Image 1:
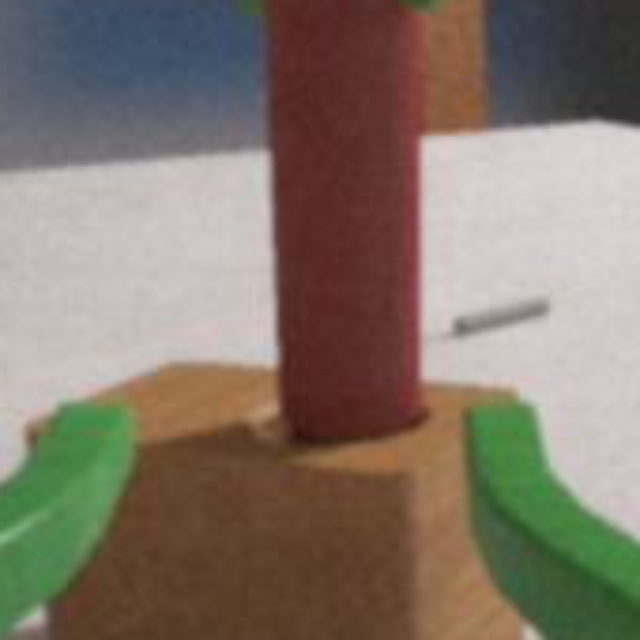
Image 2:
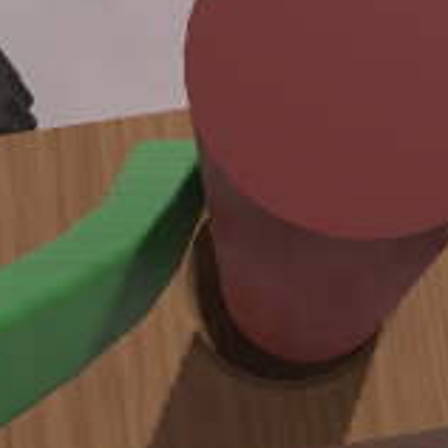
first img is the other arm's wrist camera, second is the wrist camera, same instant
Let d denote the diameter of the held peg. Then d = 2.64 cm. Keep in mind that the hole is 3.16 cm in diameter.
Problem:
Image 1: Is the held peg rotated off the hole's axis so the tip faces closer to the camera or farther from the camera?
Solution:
farther
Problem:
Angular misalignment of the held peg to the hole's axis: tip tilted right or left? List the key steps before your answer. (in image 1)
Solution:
Tip at x=350, y=407
50 mm back along its center line: x=344, y=139
If it were straight, that would be at x=335, y=134
The difference has a component of 8.4 px right
At about 5.76 px/mm, that's 8.4 / 5.76 = 1.5 mm
Its upper end leans asin(1.5 / 50) = 2° that way, so its tip points left
Final answer: left
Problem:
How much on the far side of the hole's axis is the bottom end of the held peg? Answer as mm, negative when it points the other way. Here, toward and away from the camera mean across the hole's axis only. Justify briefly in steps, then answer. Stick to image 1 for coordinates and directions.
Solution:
Tip at x=350, y=407, hole at x=337, y=417
Gap along the axis ≈ 2.3 mm
Pushed straight in, it lands at x=351, y=420
Its miss has a component of 3.3 px closer to the camera
Scale that way ≈ 1.53 px/mm
Offset = 3.3 / 1.53 = 2.2 mm
Final answer: -2.2
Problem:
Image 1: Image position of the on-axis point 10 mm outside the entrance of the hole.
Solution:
x=334, y=365
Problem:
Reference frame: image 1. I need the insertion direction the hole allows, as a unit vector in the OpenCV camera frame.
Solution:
[0.04, 0.96, 0.27]
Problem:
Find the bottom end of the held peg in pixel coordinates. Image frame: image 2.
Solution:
x=309, y=272
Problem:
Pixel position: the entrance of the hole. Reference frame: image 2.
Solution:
x=288, y=274
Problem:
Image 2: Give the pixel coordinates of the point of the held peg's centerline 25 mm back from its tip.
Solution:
x=315, y=248
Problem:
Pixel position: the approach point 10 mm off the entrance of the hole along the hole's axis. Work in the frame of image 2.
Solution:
x=283, y=261
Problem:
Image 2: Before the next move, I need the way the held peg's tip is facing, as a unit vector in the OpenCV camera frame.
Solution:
[-0.12, 0.22, 0.97]
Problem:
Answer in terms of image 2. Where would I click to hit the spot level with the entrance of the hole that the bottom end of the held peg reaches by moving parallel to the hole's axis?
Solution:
x=310, y=275
